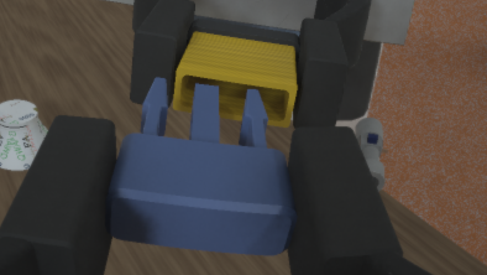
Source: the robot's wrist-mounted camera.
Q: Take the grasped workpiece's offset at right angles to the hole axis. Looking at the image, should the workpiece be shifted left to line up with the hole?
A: No

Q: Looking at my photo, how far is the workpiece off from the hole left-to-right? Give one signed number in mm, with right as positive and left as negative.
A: -6.2 mm

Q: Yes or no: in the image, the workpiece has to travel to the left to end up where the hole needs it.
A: No

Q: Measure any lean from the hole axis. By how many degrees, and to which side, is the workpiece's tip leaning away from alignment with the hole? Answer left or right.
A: 7 degrees, left

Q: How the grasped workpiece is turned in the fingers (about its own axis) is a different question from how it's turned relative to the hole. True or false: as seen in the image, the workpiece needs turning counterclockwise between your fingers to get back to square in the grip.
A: True

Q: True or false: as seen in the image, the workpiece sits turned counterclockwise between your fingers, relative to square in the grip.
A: False

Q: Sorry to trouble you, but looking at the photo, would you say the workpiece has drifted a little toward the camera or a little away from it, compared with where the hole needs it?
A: toward
